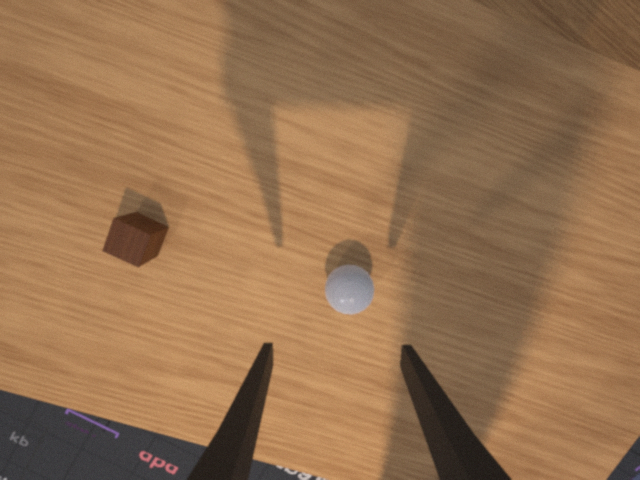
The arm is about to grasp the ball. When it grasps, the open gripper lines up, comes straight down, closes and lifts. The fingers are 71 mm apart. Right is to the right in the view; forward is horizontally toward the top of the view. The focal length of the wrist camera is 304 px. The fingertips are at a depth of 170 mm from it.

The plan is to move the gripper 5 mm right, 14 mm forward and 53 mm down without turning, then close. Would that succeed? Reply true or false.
true

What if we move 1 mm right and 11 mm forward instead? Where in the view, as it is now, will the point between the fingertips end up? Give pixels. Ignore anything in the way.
(339, 335)

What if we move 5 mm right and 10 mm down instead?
(343, 343)

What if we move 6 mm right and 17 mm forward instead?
(348, 326)

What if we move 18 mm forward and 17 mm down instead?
(336, 310)

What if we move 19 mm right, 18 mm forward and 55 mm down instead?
(359, 285)

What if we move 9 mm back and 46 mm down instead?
(333, 325)

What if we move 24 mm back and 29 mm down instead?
(334, 358)

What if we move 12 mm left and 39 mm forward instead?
(315, 288)
